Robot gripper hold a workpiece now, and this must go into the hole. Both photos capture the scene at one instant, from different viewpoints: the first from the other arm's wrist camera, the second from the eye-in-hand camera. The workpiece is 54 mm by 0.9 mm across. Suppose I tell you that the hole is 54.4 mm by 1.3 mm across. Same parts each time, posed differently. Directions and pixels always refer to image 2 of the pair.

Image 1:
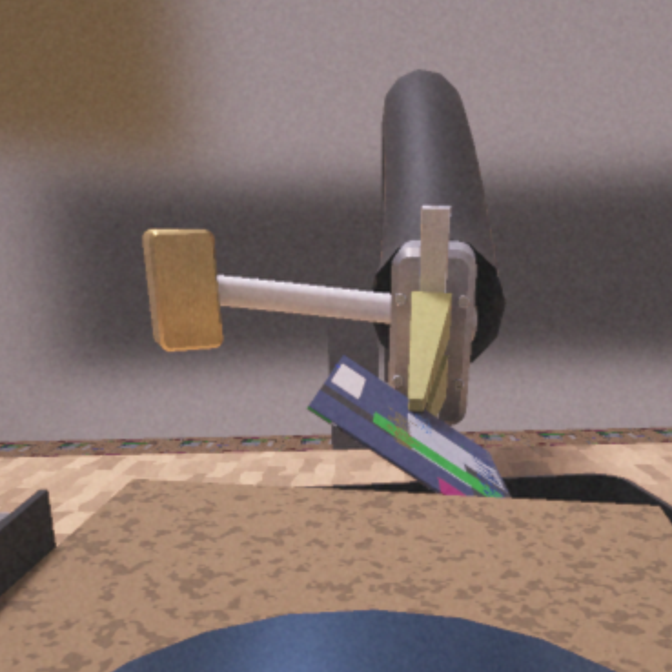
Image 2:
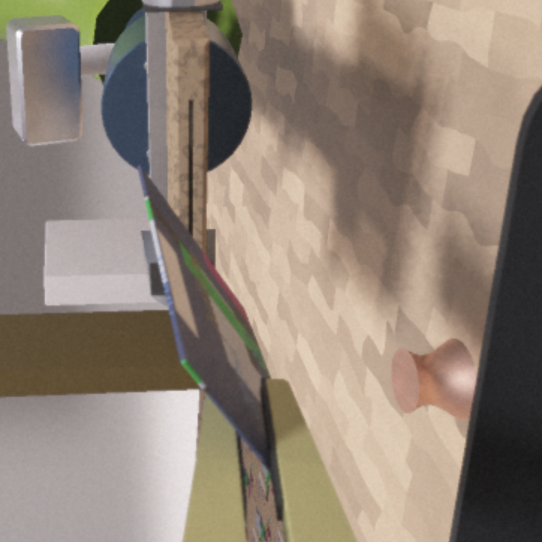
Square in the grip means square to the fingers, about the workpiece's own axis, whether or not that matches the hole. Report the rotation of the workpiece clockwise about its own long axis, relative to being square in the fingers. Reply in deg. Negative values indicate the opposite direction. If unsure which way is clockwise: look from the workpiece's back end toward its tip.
-32

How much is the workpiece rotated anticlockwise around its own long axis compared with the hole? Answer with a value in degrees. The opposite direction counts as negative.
+32

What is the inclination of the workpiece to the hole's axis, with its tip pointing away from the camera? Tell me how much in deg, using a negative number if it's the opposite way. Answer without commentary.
+2

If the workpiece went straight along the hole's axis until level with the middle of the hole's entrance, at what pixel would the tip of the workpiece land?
(190, 214)

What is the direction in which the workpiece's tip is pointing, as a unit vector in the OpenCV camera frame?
[-0.06, -0.44, 0.90]

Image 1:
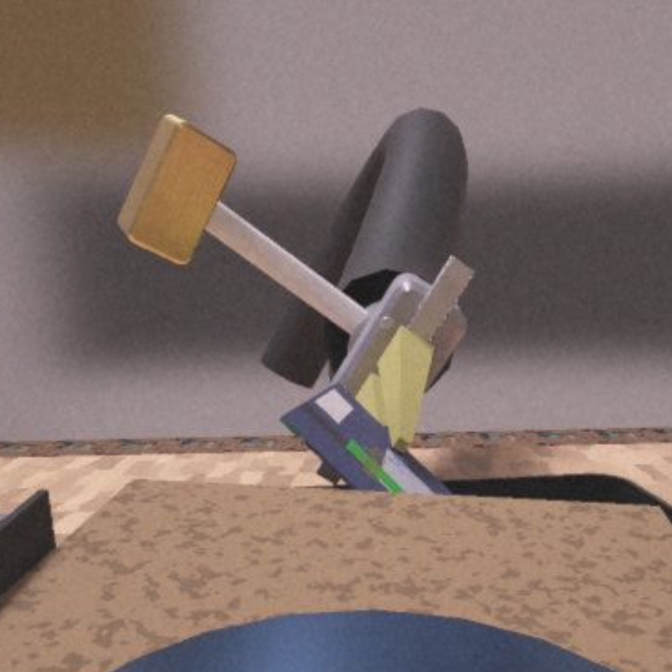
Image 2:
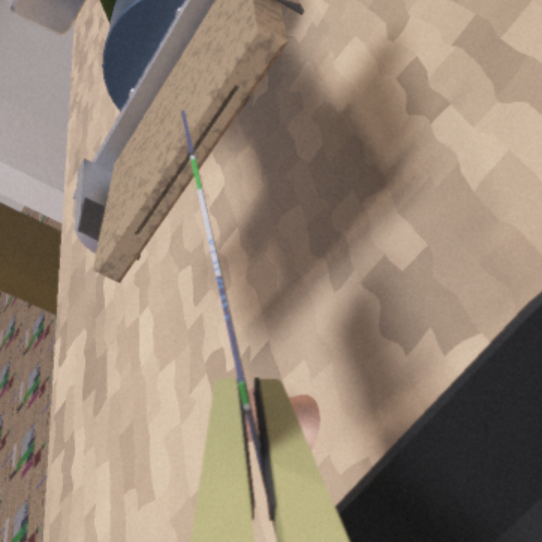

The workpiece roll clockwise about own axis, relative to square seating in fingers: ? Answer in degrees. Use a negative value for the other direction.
-11

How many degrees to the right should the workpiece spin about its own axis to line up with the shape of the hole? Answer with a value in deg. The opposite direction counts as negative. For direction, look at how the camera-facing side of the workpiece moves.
+42

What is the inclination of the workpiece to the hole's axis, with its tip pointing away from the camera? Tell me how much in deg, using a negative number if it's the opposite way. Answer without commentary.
-4

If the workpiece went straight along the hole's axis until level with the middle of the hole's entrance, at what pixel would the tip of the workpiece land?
(203, 173)

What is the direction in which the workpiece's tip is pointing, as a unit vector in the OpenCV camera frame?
[-0.05, -0.61, 0.79]

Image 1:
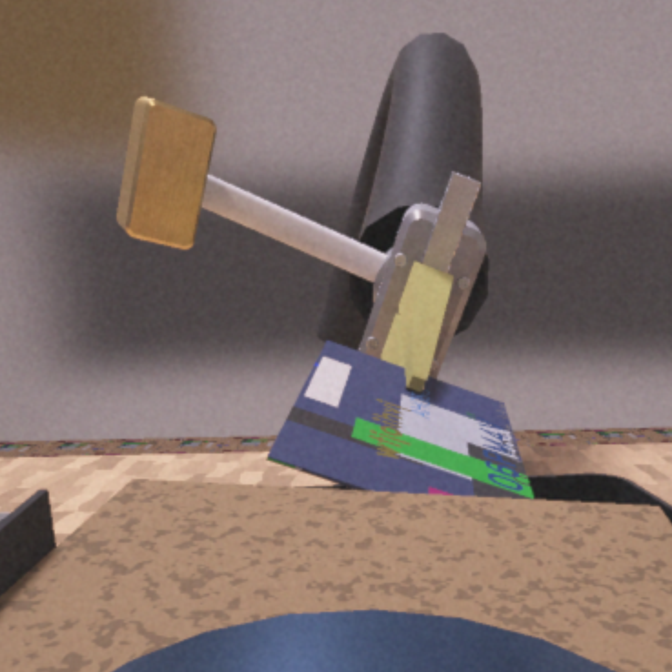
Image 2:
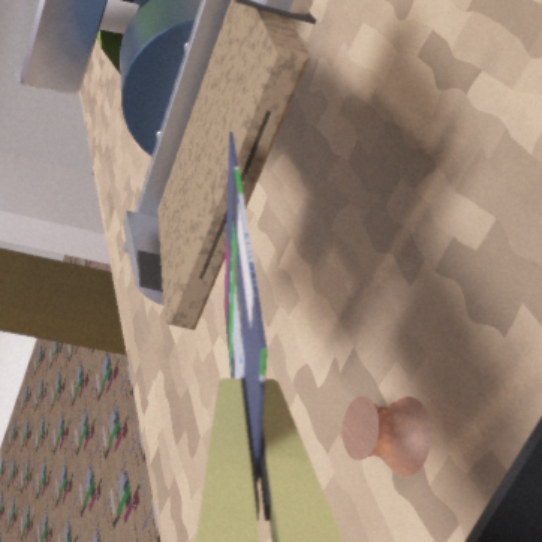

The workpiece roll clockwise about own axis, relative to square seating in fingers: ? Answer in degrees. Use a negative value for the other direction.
0

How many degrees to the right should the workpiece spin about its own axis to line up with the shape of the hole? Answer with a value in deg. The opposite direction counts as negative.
+18

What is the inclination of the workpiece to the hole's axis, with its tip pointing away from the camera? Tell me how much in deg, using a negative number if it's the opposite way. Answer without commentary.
+3

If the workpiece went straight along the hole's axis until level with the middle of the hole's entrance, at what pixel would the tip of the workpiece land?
(226, 216)

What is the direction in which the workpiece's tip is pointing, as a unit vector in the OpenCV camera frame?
[0.06, -0.50, 0.86]
